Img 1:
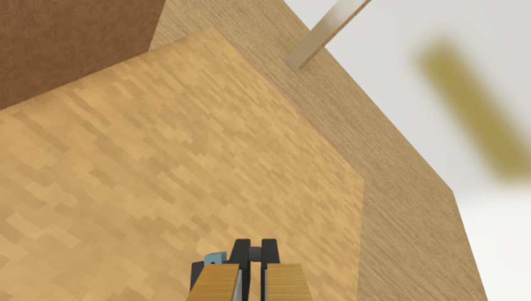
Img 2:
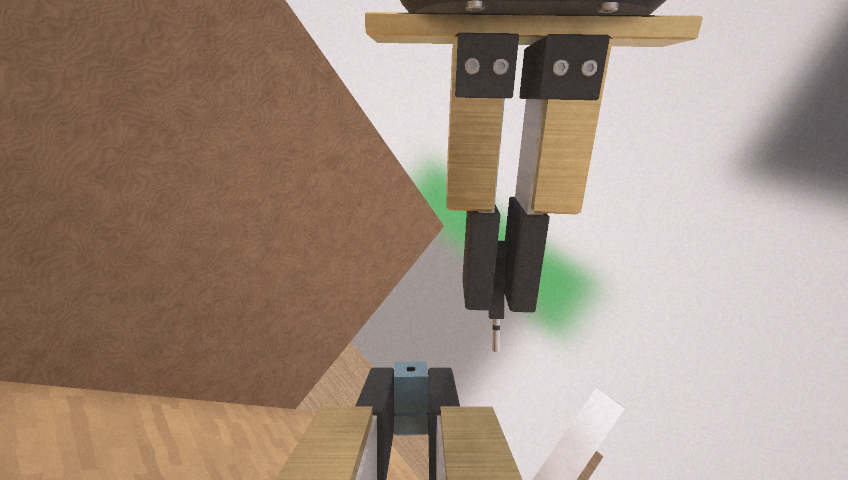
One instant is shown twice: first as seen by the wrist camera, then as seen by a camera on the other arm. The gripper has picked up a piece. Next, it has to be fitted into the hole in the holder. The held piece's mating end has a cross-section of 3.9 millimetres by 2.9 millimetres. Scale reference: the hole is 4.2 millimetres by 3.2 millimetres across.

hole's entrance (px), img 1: (212, 265)
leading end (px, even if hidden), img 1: (258, 258)
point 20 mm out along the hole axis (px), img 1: (205, 269)
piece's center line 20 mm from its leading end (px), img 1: (257, 256)
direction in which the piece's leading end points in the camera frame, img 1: [0.02, 0.47, 0.88]
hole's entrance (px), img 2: (410, 368)
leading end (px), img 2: (496, 350)
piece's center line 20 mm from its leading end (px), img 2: (496, 301)
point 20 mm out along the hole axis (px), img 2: (410, 319)
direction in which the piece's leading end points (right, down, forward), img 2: [-0.02, 1.00, -0.09]
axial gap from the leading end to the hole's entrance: 0.60 cm
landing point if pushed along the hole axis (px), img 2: (495, 365)
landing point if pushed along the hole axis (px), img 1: (258, 257)
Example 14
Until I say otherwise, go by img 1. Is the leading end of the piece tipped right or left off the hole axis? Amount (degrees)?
0.5° left
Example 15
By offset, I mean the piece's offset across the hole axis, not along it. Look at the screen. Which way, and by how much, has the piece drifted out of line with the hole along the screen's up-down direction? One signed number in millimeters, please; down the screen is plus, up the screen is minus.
-5.5 mm
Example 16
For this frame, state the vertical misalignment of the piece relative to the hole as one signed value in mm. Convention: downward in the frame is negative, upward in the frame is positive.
+5.5 mm
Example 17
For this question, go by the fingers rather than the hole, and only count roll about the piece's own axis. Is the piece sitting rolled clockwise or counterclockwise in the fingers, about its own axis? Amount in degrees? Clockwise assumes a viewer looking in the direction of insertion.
Unclear from this view: somewhere between 24.0° clockwise and 16.0° counterclockwise. I'd look again from closer, or from another side.
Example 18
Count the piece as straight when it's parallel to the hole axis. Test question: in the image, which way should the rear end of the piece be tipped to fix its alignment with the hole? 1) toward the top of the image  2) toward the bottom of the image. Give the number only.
2
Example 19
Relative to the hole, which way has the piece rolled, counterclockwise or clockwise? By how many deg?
Can't tell exactly from this view: probably between 25.0° clockwise and 15.0° counterclockwise. I'd look again from closer, or from another side.
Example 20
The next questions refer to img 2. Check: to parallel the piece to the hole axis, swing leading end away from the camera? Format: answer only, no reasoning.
yes
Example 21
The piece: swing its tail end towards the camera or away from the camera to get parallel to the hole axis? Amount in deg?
9.3° towards
